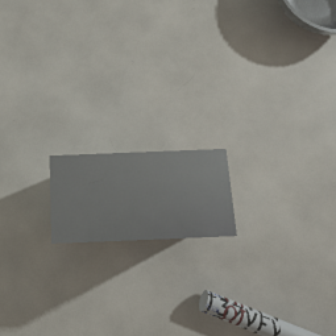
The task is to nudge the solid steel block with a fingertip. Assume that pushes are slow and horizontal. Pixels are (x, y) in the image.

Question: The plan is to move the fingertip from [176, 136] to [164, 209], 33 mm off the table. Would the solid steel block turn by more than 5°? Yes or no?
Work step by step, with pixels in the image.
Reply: In the image, it goes mostly down.
The center of mass is at [131, 200].
The push's line passes right of the center of mass.
Pushing down, right of the center of mass, turns it clockwise.
Answer: Yes
